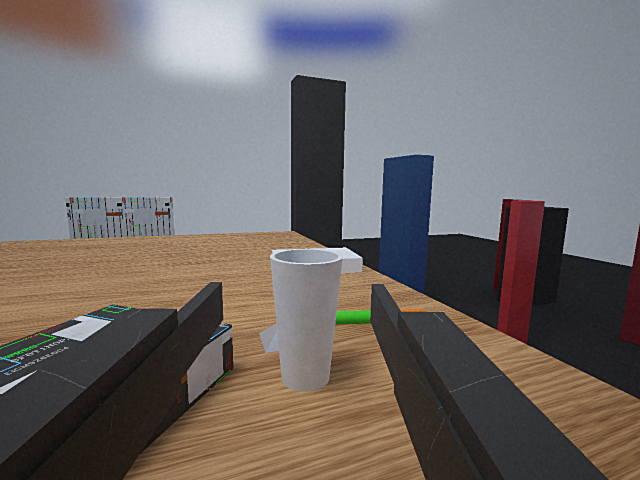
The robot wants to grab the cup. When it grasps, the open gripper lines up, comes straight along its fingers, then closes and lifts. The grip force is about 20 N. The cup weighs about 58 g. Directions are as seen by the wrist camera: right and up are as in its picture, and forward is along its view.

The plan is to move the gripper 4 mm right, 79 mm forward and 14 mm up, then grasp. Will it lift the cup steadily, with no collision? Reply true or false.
false
